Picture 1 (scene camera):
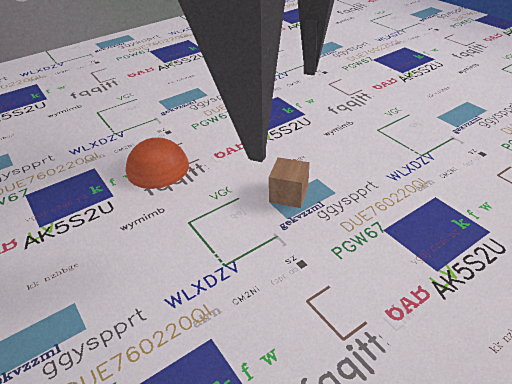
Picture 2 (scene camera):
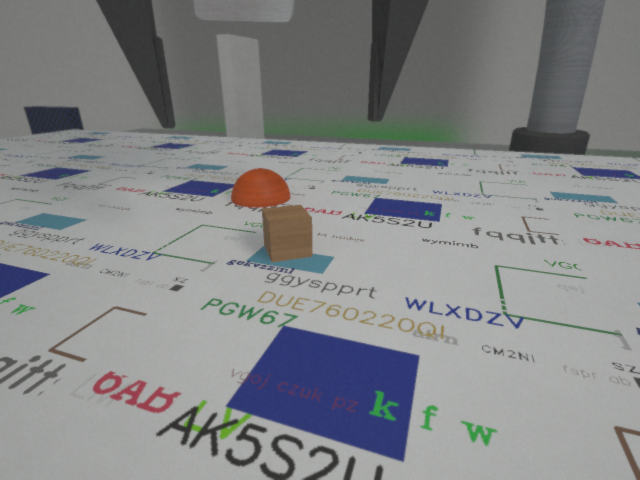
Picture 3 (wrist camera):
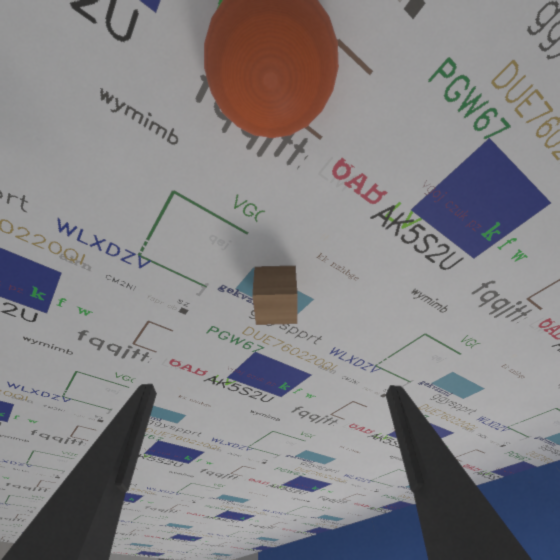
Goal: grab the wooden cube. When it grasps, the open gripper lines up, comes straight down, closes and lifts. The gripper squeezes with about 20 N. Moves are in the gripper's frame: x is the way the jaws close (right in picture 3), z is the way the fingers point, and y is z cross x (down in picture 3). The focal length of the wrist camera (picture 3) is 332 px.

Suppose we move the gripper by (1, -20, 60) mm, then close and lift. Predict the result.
The fingers miss it, and close on air.

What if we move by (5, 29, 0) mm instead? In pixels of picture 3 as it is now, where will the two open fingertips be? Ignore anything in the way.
(181, 422) and (382, 423)

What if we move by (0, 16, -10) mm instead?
(157, 432) and (383, 433)

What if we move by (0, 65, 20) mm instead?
(191, 416) and (351, 416)

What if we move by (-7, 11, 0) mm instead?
(145, 402) and (364, 403)

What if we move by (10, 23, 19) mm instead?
(198, 377) and (386, 378)

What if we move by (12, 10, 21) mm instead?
(198, 358) and (395, 360)
